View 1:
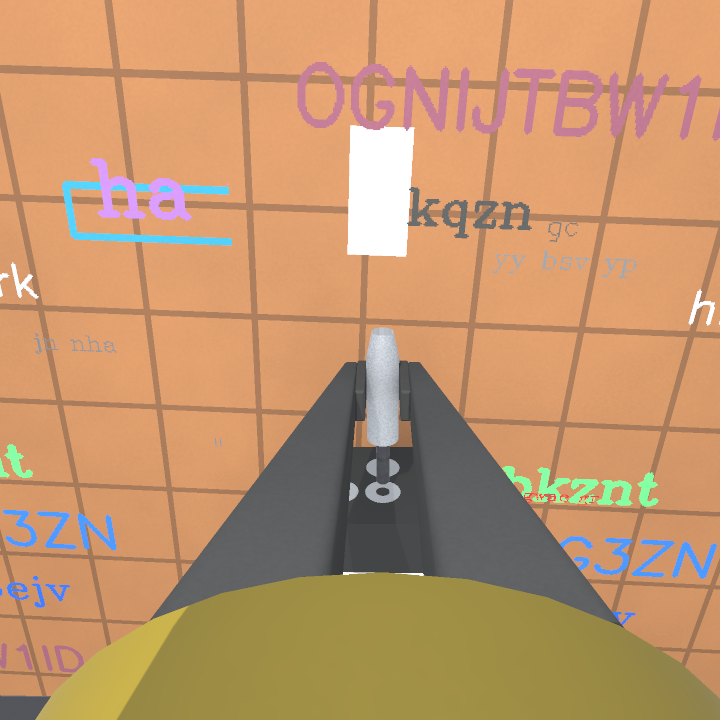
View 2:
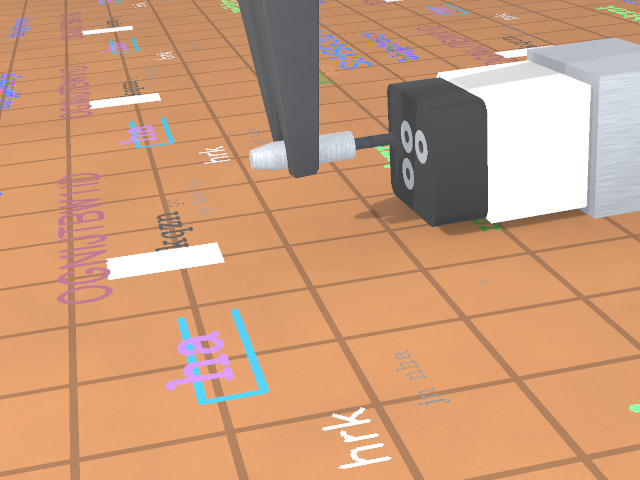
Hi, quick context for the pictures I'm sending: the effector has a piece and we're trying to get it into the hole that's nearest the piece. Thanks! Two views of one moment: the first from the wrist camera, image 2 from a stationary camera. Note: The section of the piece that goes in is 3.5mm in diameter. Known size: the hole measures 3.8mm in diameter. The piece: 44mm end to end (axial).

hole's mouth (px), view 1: (382, 491)
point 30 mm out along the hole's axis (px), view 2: (309, 151)
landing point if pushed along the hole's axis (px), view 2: (406, 136)
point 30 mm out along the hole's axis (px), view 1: (382, 395)
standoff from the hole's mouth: 3.4 mm
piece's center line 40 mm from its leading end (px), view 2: (265, 157)
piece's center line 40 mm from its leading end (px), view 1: (382, 347)
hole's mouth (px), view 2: (406, 136)
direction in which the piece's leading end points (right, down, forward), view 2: [0.96, -0.17, 0.23]
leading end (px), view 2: (396, 137)
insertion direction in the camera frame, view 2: [0.96, -0.17, 0.23]
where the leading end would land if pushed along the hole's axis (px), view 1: (382, 492)
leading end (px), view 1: (382, 481)
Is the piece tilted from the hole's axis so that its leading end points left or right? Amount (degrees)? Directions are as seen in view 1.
0°
